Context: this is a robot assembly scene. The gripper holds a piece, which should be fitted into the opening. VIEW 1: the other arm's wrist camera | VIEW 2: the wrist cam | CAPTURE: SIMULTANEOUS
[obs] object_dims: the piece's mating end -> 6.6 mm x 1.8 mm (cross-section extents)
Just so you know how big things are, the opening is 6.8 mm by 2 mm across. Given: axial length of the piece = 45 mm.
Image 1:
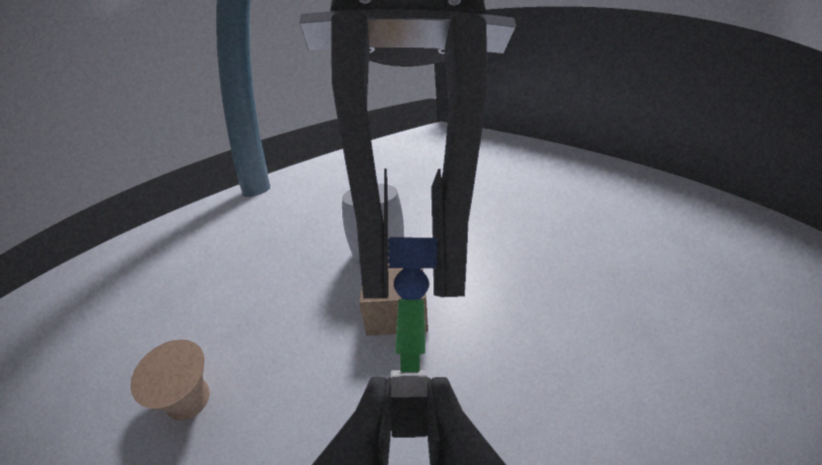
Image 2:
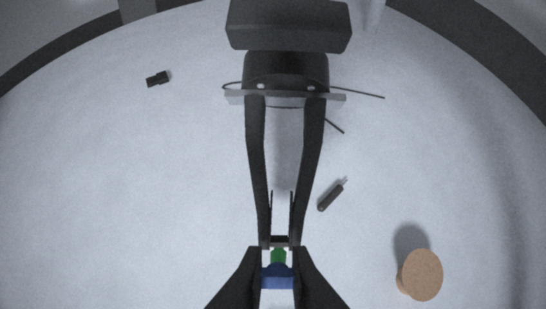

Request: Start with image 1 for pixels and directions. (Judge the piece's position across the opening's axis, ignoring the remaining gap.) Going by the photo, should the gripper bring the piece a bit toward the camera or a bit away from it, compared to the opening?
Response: A bit away from the camera, 3.1 mm.
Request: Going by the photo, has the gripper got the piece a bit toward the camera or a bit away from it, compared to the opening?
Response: A bit toward the camera, 3.1 mm.
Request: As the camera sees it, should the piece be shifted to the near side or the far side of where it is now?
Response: the far side
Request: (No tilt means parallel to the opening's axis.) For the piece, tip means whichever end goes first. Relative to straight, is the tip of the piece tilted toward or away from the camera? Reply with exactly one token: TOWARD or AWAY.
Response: AWAY
